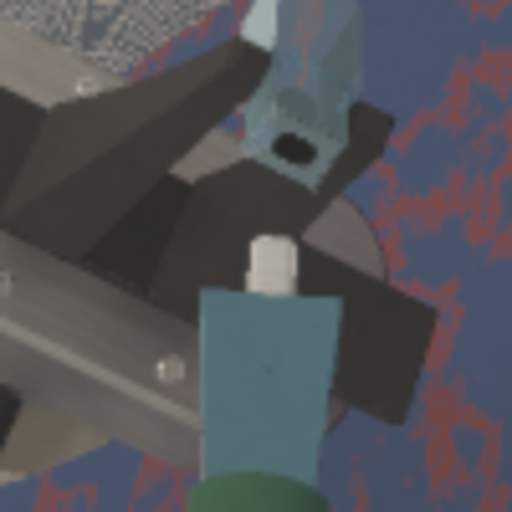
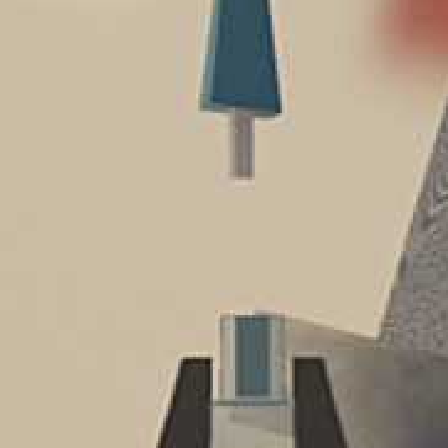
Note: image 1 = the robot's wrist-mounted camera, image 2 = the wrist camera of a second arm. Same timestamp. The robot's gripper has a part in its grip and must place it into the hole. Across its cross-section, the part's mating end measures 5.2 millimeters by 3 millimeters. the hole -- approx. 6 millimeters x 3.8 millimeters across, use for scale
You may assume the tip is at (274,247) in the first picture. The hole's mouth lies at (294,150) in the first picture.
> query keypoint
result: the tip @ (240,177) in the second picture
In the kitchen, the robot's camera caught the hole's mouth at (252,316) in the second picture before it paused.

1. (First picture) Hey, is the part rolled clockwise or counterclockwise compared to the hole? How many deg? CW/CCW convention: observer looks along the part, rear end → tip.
Hard to tell from this view: somewhere between 2° counterclockwise and 37° counterclockwise. I'd look again from closer, or from another side.

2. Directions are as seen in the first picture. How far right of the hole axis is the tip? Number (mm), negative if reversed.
-1.9

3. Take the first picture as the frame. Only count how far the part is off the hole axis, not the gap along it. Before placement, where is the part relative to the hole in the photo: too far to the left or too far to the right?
It's too far to the left.
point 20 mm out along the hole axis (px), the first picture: (290,237)
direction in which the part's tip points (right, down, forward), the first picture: [0.08, -0.38, 0.92]
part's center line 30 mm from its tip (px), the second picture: (241,28)
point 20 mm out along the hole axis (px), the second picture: (252,200)
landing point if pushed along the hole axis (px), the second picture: (239,316)
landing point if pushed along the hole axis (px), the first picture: (280,140)
